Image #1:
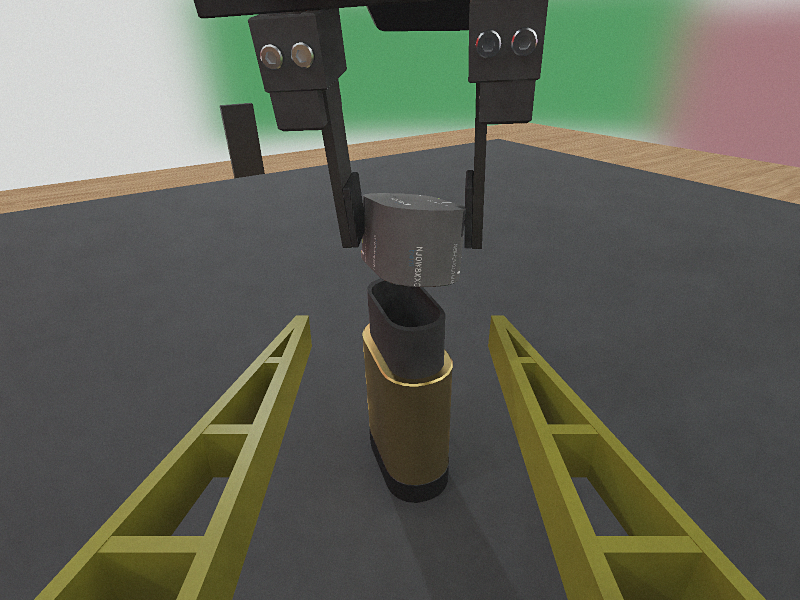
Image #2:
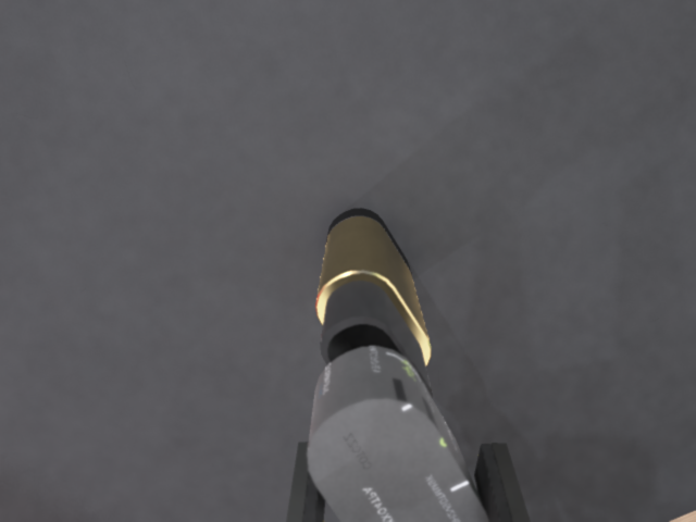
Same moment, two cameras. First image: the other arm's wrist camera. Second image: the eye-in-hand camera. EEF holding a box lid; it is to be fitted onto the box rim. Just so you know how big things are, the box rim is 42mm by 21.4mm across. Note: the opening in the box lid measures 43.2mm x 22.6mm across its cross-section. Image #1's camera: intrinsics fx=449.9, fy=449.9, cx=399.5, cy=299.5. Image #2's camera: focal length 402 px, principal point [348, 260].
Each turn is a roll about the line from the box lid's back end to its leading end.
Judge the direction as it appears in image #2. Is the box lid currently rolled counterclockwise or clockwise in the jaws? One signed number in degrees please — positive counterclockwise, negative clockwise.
27.0
